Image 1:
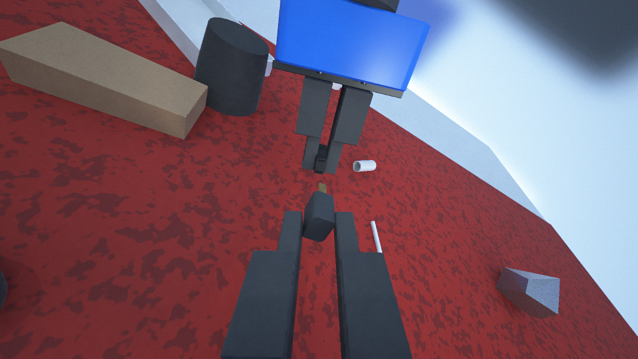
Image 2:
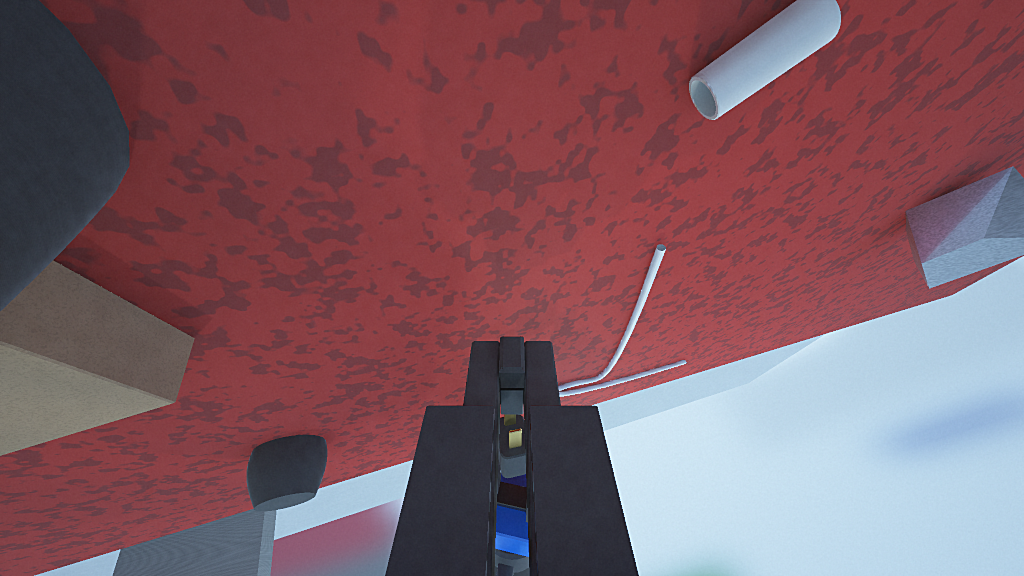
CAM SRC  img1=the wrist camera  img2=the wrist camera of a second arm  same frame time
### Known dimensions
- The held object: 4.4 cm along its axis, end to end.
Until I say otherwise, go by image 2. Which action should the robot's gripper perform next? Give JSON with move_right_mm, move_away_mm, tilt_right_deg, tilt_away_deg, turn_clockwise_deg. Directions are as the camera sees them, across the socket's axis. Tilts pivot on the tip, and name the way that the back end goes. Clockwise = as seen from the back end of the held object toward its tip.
{"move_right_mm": -0.3, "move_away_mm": -4.7, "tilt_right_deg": 0, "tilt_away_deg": 0, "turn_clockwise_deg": -12}

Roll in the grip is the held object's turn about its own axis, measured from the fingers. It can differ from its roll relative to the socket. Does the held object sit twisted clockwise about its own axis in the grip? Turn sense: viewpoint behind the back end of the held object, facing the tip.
yes

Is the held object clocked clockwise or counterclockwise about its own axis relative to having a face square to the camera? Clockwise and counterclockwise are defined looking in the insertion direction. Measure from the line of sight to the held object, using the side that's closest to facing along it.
clockwise
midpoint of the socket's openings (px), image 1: [320, 166]
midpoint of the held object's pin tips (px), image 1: [319, 189]
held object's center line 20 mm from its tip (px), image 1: [318, 205]
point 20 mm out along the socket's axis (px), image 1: [320, 178]
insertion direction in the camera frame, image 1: [0.01, -0.58, 0.82]
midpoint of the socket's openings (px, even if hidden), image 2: [511, 395]
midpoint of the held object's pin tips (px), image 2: [512, 419]
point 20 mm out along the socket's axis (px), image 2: [511, 418]
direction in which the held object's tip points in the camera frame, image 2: [0.00, -0.76, -0.65]
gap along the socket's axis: 29.5 mm
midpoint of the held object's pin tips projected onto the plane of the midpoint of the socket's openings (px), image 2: [512, 386]
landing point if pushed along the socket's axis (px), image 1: [319, 170]

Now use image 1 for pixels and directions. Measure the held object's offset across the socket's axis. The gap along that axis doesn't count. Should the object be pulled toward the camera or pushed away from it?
pulled

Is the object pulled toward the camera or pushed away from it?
pushed

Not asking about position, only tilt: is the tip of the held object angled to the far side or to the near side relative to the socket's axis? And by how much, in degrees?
0.0°
